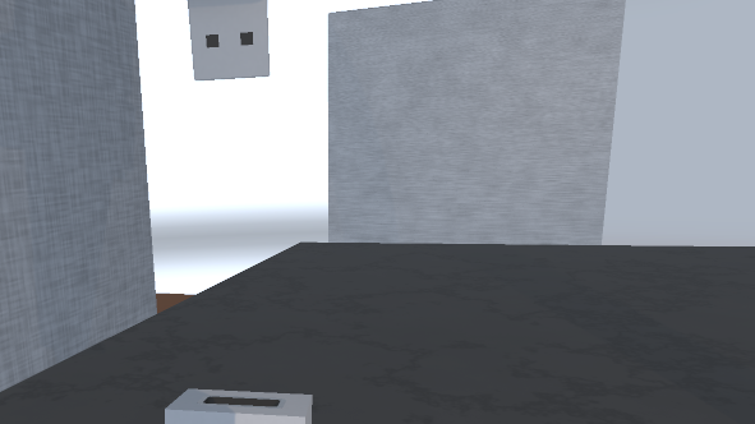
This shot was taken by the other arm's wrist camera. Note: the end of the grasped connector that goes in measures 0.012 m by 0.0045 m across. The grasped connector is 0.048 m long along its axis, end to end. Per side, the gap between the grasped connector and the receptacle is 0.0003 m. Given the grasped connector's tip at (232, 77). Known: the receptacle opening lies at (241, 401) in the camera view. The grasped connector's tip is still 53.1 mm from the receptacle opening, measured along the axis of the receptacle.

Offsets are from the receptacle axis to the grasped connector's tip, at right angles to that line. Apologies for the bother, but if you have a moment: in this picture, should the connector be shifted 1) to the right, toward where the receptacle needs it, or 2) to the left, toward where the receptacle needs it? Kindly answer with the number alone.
1
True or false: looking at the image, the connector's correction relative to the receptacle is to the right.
True
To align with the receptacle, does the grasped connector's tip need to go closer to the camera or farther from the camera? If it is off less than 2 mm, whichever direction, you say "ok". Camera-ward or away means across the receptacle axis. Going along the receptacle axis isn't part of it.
ok
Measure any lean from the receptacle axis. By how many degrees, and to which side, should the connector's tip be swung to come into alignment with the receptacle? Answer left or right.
4 degrees, left
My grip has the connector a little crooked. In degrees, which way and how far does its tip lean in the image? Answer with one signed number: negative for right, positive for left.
-4°
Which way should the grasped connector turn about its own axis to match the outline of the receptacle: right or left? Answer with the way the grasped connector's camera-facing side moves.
Left
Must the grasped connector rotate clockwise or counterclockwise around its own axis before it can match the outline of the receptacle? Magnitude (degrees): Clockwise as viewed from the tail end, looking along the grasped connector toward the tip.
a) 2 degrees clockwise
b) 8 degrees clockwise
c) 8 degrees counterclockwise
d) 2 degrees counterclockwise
b
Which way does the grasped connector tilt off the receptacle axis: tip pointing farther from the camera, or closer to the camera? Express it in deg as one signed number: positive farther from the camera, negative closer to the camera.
19
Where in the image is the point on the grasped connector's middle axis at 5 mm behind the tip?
(230, 43)
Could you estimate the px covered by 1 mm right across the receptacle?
5.9
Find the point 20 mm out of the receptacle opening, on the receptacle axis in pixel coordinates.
(242, 283)
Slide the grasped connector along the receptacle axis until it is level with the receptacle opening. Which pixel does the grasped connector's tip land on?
(230, 401)
